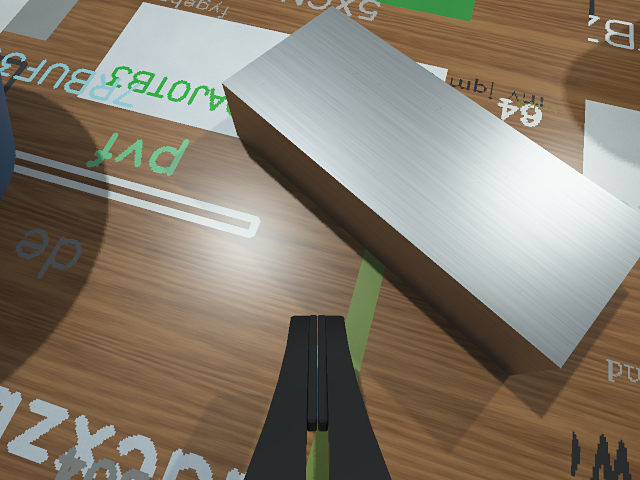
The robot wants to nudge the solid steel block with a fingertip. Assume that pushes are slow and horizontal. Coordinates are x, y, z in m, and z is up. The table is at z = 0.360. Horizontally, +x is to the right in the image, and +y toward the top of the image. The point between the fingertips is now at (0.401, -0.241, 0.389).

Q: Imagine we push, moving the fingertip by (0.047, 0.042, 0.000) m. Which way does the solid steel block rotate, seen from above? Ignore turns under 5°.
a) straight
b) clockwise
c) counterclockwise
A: c

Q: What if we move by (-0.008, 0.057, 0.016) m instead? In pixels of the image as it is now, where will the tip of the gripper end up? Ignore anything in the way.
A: (294, 138)

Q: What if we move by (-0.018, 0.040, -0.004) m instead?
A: (267, 212)

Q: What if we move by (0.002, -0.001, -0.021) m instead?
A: (321, 333)

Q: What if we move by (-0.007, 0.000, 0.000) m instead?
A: (295, 319)

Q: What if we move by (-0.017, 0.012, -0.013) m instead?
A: (268, 293)
